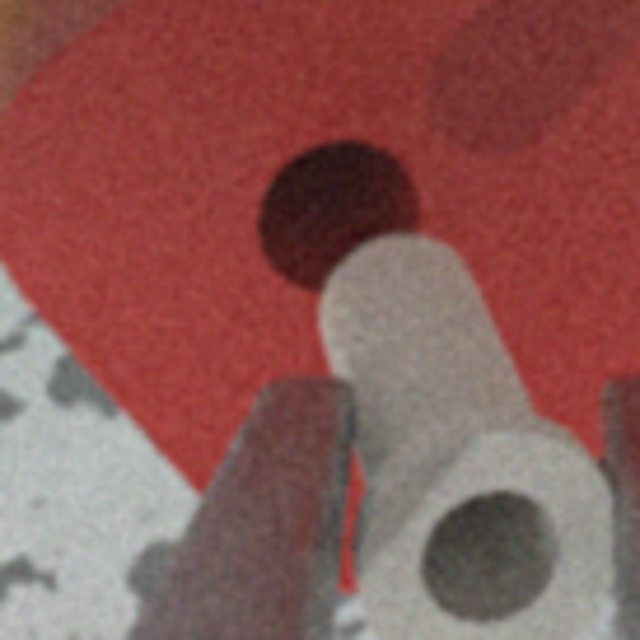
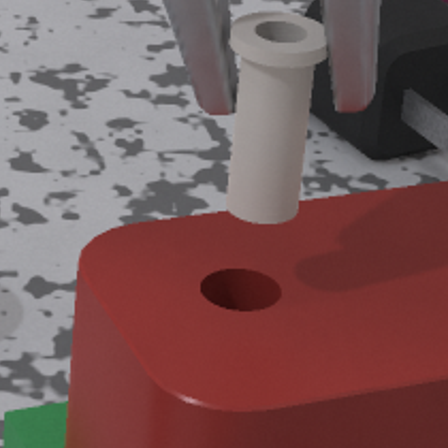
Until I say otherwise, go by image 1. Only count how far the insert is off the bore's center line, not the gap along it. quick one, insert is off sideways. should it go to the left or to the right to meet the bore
to the left

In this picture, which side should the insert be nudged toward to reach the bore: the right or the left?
It should be nudged toward the left.

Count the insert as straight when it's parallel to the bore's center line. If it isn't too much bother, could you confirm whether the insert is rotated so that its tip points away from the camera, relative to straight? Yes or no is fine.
Yes

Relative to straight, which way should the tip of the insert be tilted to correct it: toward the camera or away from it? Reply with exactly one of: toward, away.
toward
